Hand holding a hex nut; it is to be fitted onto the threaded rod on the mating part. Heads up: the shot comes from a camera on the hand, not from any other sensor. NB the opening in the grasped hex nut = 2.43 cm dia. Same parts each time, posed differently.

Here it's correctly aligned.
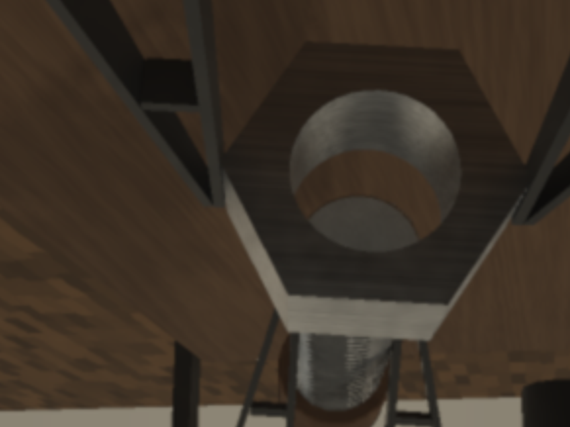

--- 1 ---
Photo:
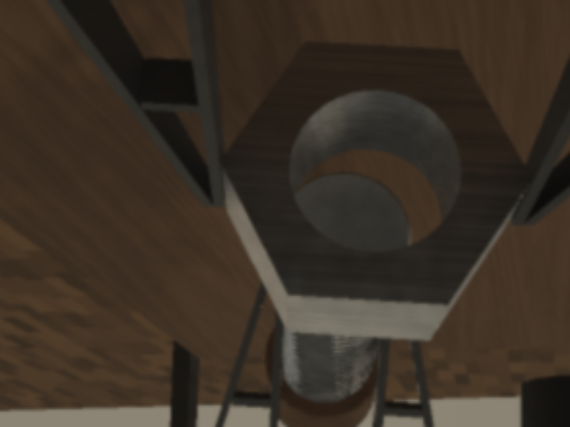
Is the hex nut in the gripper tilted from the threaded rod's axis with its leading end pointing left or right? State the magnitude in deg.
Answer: 0 degrees
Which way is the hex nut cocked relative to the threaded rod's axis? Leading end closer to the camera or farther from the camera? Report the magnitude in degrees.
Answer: 0 degrees
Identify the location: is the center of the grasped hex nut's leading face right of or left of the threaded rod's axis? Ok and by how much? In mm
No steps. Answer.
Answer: 3 mm right
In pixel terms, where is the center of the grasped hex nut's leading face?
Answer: (365, 220)
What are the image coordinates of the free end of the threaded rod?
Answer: (343, 235)
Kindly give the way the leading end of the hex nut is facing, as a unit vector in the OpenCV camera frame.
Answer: [0.03, 0.18, 0.98]

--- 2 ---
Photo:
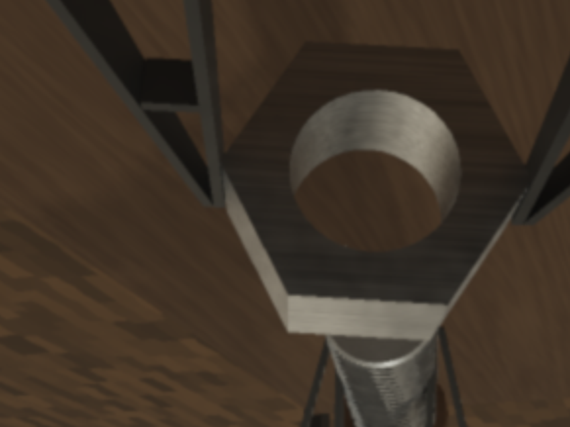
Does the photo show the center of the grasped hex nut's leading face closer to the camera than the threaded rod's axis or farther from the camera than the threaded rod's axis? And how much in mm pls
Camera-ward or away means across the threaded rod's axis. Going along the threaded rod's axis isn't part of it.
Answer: 0 mm
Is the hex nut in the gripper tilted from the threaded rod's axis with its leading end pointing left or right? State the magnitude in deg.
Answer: 7 degrees left
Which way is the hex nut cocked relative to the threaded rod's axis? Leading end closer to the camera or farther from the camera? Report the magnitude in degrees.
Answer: 4 degrees farther
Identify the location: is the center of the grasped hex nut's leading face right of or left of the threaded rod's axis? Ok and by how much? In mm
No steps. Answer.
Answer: 0 mm
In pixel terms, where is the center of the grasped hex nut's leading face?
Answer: (365, 220)
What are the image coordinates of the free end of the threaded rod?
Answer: (378, 311)
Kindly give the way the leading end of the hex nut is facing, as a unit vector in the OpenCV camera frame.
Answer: [0.03, 0.18, 0.98]

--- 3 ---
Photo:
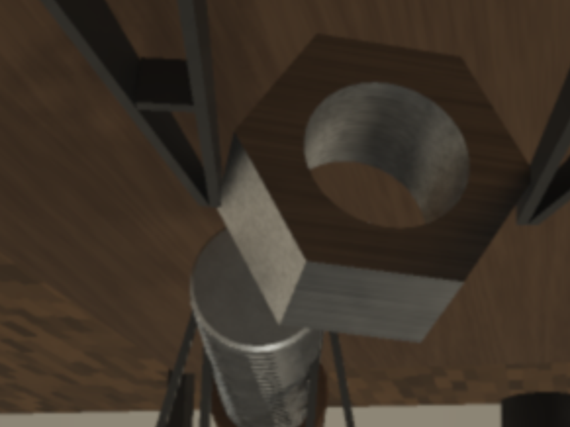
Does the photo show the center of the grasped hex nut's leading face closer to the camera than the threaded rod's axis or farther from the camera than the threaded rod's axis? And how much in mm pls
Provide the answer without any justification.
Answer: 8 mm farther
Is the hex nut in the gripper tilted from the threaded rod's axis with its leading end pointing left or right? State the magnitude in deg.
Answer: 10 degrees left
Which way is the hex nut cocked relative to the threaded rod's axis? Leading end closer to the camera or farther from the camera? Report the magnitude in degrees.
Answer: 11 degrees closer
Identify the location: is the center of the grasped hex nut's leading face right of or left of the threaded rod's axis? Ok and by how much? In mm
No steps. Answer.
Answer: 15 mm right
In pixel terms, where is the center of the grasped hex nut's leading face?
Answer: (353, 226)
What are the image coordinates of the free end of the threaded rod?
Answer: (258, 282)
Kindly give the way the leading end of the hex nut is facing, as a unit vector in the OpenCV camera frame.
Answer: [-0.16, 0.36, 0.92]

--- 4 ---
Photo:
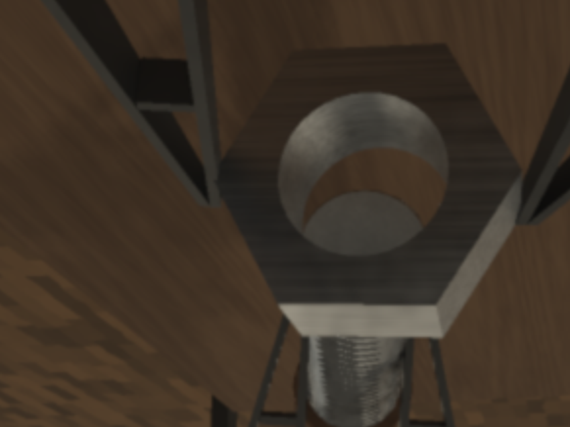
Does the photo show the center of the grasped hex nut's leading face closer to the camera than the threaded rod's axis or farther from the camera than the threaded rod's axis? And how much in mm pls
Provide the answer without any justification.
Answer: 0 mm
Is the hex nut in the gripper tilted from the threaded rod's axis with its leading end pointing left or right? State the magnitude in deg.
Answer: 8 degrees right
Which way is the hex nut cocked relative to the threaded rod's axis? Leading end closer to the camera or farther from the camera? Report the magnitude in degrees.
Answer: 6 degrees farther
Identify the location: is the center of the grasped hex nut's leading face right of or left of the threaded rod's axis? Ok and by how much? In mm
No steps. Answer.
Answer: 2 mm right
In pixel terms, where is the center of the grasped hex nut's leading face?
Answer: (377, 219)
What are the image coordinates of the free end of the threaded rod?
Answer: (363, 249)
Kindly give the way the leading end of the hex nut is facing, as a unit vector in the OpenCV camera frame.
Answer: [0.21, 0.16, 0.96]

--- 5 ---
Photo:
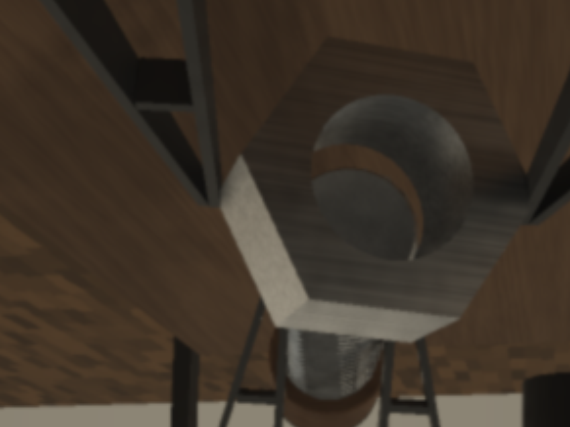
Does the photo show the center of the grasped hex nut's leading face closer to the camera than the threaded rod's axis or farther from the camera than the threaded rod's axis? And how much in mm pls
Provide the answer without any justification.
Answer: 0 mm
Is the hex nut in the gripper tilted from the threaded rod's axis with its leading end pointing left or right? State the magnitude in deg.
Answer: 14 degrees left
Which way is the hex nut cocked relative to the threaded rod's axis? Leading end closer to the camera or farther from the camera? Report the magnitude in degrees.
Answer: 1 degree farther
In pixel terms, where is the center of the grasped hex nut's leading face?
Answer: (351, 217)
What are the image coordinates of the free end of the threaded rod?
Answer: (349, 231)
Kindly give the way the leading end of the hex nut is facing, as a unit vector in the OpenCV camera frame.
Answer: [-0.21, 0.11, 0.97]

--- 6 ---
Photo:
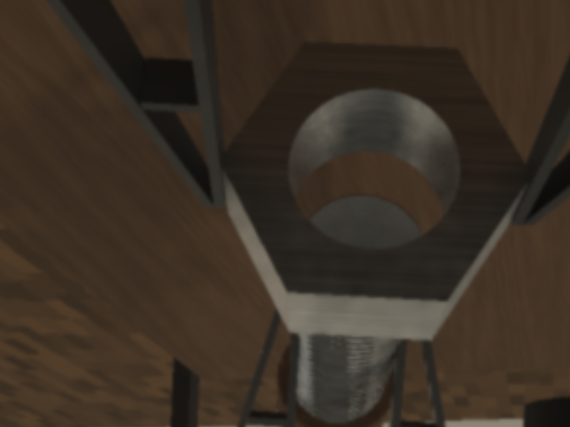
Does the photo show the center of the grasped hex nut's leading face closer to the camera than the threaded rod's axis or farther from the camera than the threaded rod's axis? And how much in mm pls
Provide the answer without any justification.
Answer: 2 mm farther
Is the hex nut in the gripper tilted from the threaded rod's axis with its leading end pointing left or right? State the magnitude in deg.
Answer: 1 degree right
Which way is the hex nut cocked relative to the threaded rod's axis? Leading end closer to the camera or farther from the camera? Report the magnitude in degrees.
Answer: 0 degrees
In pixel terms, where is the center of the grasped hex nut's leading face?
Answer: (366, 221)
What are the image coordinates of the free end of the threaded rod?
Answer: (361, 256)
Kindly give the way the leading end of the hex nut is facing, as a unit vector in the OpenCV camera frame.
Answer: [0.04, 0.21, 0.98]

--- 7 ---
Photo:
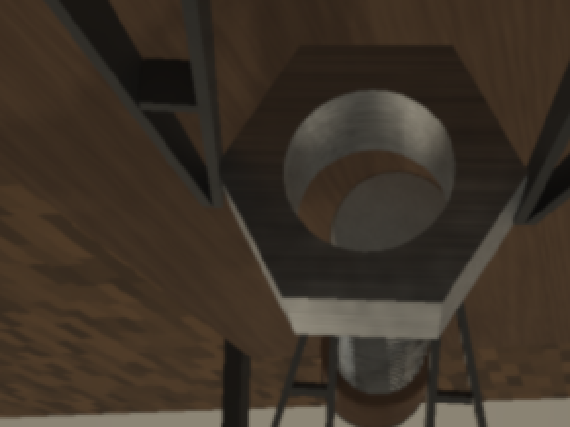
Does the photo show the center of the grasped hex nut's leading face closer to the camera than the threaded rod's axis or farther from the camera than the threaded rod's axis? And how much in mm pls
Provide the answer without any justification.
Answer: 5 mm closer
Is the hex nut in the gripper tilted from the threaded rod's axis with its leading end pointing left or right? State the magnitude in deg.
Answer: 3 degrees right
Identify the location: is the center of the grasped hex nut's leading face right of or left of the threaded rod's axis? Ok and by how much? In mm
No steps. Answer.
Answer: 4 mm left
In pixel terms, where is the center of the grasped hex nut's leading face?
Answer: (372, 220)
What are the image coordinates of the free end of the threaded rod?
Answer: (395, 230)
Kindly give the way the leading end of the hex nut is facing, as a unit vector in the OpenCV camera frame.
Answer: [0.13, 0.19, 0.97]
